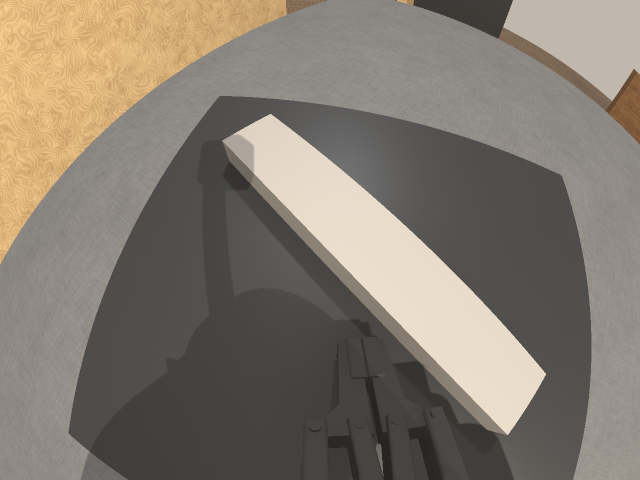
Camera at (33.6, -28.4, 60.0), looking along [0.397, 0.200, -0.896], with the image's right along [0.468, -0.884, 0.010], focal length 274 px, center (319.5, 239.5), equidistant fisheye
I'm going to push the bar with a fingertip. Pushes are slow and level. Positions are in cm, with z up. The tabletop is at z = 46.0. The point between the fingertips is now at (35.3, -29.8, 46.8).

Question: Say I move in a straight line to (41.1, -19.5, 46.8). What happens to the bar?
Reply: It slides along with almost no turn.

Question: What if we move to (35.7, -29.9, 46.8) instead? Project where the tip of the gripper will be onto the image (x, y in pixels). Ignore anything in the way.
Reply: (366, 339)

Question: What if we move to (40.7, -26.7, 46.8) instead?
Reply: (350, 230)
